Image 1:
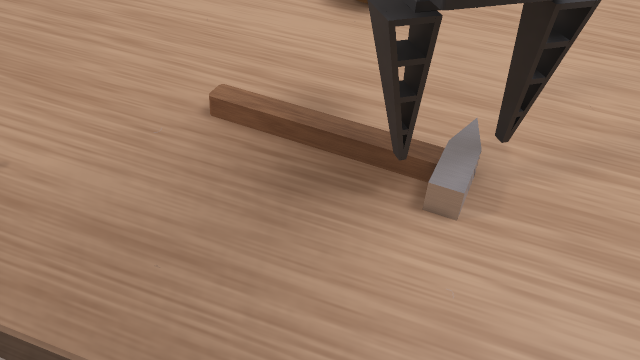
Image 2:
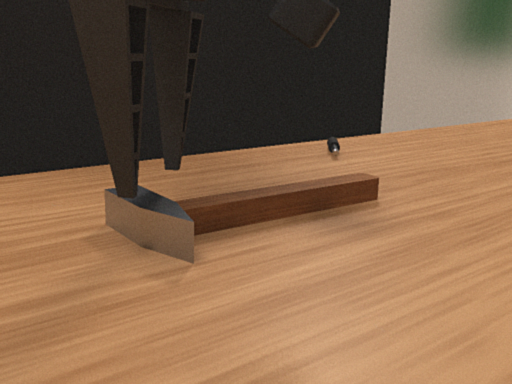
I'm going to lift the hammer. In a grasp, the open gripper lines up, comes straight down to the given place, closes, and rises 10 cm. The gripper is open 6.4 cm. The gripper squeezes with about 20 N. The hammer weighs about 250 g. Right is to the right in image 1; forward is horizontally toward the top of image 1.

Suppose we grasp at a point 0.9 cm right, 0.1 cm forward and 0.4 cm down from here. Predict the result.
The fingers miss it, and close on air.
